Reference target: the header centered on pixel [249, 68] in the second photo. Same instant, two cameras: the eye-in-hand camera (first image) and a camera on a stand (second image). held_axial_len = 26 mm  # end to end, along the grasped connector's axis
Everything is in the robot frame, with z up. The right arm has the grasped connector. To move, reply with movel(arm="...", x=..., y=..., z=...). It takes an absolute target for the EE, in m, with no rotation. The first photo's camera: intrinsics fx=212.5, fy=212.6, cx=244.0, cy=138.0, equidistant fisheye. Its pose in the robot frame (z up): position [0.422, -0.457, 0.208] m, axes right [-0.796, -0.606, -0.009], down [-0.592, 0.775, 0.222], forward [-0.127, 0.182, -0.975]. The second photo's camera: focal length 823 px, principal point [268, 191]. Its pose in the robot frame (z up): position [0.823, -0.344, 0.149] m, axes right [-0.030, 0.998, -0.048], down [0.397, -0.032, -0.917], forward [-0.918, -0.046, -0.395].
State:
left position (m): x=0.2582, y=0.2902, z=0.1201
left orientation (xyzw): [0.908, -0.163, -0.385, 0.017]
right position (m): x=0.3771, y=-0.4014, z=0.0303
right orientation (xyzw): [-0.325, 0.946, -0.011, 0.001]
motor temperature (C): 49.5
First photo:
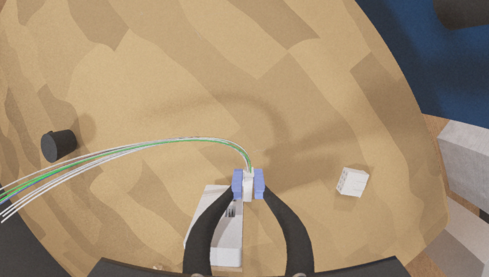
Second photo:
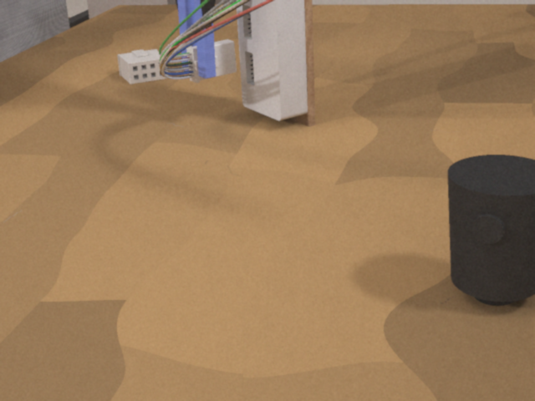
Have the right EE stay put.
movel(arm="right", x=0.3771, y=-0.4014, z=0.0303)

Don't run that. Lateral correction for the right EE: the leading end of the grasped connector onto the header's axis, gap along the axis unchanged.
movel(arm="right", x=0.3881, y=-0.3934, z=0.0251)
